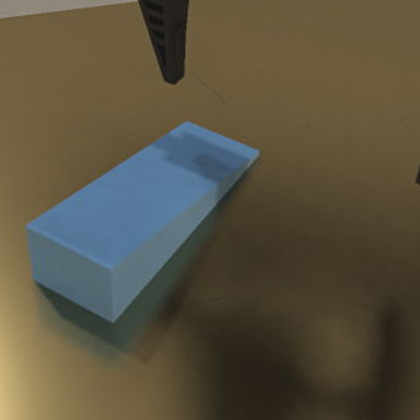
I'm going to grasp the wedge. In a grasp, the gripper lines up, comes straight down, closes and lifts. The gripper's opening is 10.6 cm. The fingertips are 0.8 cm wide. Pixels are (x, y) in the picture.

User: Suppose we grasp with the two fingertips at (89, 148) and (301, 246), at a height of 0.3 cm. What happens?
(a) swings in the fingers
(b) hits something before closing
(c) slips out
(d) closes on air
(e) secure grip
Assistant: e
